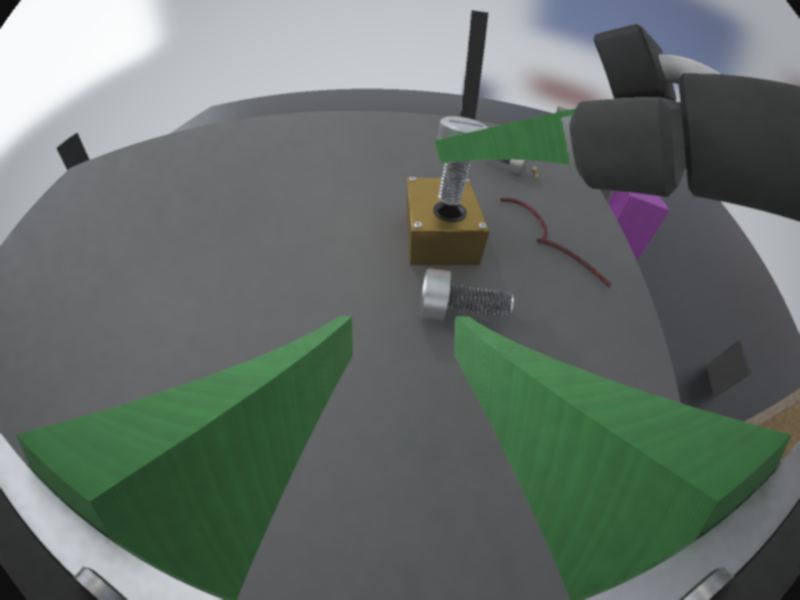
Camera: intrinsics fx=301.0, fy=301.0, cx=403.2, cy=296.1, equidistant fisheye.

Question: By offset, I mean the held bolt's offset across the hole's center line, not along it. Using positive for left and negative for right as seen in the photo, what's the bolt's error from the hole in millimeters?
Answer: +1.9 mm

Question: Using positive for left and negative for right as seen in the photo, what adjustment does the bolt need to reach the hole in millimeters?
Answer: -1.9 mm

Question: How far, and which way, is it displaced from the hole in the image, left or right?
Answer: 1.9 mm left

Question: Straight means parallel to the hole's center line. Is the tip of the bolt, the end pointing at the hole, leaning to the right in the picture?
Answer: No

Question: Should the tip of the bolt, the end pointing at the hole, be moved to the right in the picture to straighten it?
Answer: Yes

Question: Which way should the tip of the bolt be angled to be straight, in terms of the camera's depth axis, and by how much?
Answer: Away from the camera, 4°

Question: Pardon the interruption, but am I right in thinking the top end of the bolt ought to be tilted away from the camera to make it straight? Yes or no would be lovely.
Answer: No

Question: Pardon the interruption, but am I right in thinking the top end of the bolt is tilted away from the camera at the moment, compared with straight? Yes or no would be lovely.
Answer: Yes
